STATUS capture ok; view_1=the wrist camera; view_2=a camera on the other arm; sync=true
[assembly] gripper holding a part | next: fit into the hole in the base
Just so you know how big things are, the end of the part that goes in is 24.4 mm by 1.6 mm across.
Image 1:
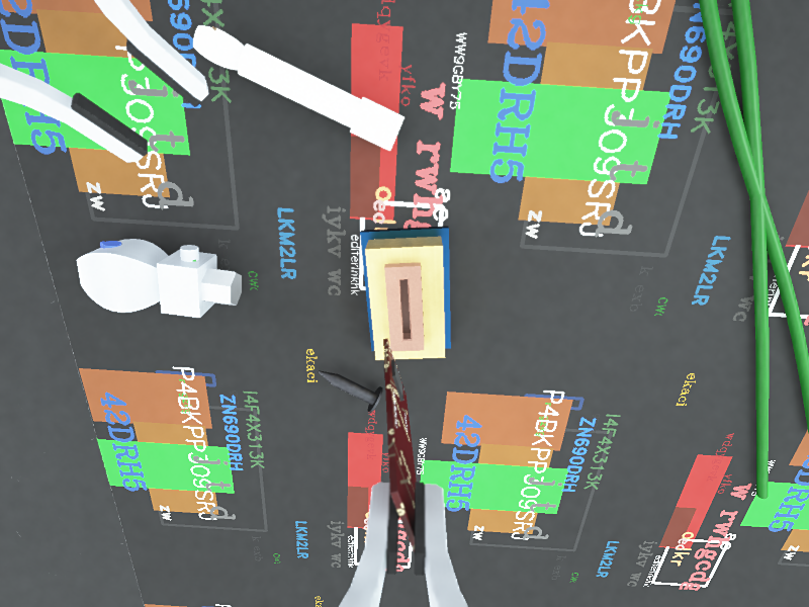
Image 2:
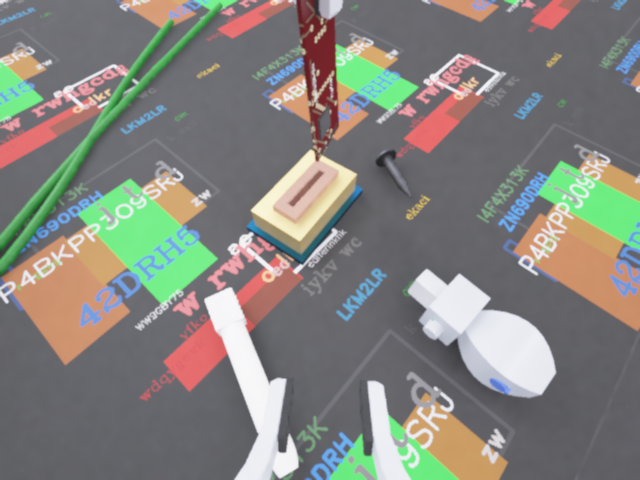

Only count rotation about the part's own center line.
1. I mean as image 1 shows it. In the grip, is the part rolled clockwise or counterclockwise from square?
Counterclockwise

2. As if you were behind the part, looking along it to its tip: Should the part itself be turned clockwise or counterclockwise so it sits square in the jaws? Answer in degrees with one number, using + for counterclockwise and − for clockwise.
-16

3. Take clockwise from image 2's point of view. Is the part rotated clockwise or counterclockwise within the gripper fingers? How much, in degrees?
Counterclockwise, 16°

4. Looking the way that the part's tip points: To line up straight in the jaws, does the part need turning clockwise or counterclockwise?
Clockwise

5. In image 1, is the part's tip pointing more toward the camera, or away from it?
Away
